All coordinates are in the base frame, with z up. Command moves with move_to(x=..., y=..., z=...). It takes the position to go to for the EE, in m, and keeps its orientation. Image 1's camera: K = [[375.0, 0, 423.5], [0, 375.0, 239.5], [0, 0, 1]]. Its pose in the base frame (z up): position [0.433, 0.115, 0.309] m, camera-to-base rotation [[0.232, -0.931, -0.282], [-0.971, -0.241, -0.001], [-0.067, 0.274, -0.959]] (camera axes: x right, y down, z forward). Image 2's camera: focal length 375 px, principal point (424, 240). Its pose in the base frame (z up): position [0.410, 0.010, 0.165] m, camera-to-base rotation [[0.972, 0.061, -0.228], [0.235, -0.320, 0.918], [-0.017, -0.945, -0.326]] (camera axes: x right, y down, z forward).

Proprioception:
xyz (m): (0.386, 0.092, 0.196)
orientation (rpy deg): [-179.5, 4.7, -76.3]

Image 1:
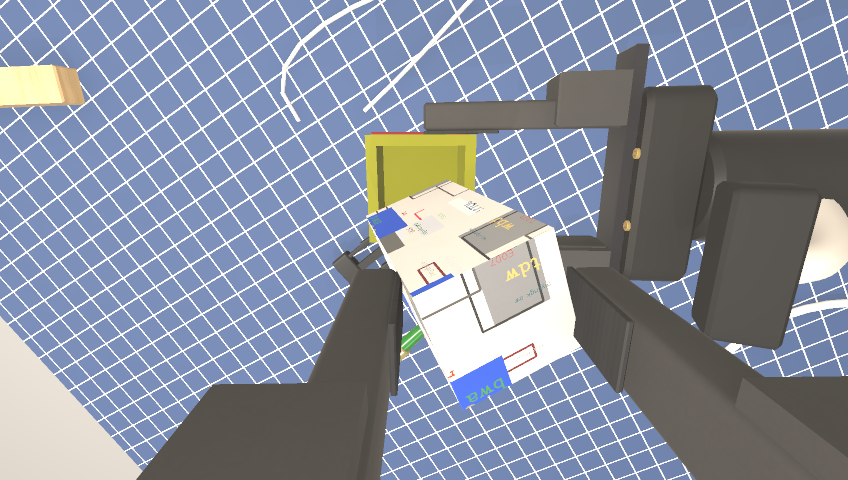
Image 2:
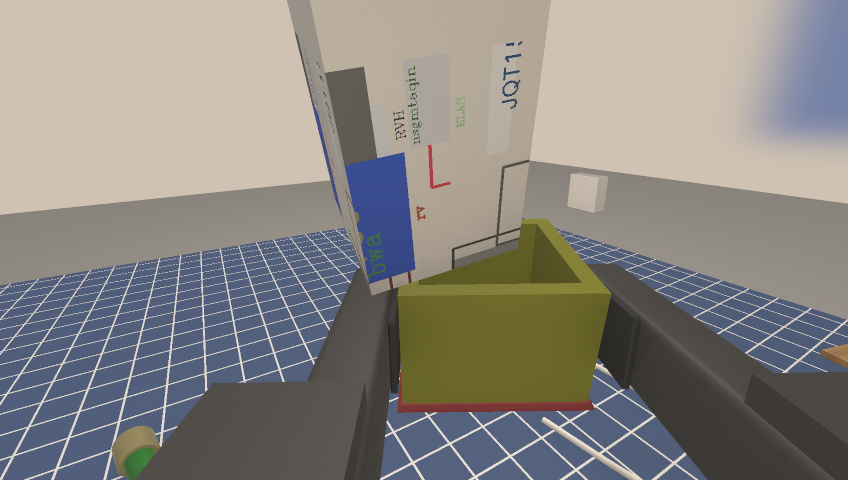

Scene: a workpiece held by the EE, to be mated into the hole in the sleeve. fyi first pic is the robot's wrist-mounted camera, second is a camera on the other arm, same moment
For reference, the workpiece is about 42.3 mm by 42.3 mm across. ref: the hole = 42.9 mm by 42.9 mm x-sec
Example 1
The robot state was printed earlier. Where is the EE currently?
(0.386, 0.092, 0.196)
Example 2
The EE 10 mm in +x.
move_to(x=0.396, y=0.092, z=0.196)
